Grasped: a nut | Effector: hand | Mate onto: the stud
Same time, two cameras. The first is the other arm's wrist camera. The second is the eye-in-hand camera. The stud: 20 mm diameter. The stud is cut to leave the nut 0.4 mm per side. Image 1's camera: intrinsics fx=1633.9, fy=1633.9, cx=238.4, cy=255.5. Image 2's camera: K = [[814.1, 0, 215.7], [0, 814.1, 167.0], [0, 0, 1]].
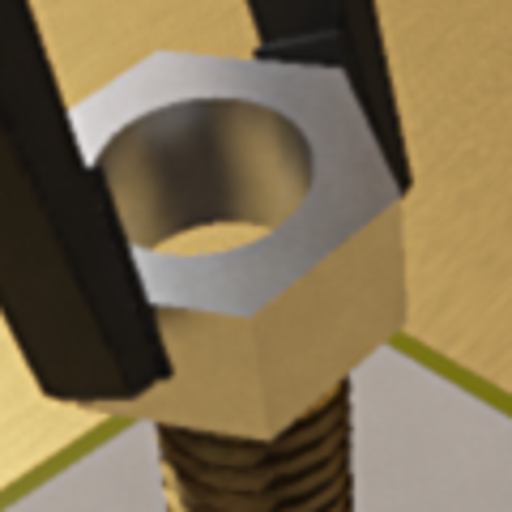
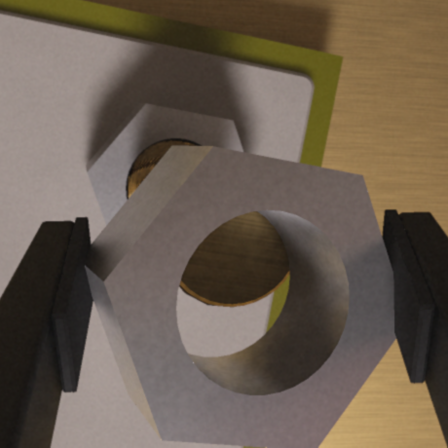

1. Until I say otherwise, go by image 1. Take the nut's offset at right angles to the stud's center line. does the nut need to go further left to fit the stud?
no
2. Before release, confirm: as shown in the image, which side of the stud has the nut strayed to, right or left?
Left
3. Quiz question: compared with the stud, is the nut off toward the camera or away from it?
Away from it
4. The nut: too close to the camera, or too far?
Too far
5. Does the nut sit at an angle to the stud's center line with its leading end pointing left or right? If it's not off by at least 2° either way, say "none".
Right
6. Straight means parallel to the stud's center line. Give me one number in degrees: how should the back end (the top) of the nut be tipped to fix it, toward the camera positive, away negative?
-8°
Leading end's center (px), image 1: [222, 298]
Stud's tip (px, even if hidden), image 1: [248, 351]
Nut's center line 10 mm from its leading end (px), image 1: [209, 227]
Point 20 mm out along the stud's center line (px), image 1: [233, 181]
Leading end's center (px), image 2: [217, 278]
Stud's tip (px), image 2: [234, 237]
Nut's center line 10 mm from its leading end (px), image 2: [243, 291]
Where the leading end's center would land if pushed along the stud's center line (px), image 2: [213, 274]
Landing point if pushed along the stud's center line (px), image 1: [223, 319]
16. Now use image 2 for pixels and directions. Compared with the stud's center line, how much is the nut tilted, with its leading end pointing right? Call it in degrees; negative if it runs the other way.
-8
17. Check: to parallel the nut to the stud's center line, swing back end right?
No
